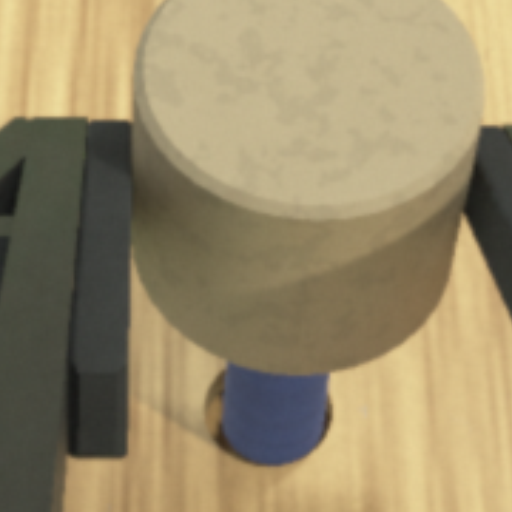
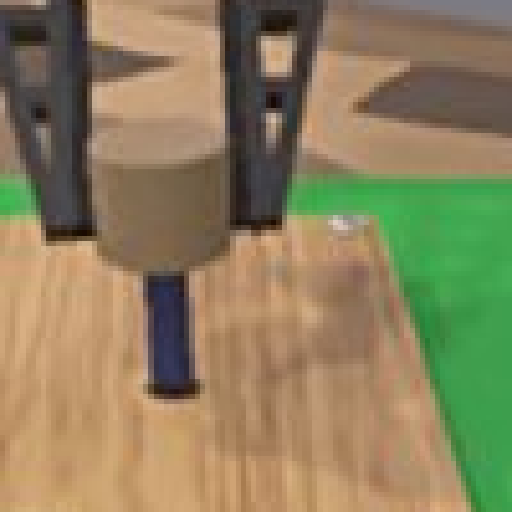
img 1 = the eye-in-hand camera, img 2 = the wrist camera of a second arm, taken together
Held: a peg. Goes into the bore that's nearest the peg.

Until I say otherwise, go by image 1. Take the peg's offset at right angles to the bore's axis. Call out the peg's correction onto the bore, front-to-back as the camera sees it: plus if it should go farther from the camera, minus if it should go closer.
+1.3 mm
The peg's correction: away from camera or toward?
Away from the camera.
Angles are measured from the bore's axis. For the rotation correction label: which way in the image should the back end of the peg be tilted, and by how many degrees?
Left, 3°
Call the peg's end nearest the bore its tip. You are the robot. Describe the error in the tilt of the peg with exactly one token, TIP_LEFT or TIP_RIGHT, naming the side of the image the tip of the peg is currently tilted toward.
TIP_LEFT
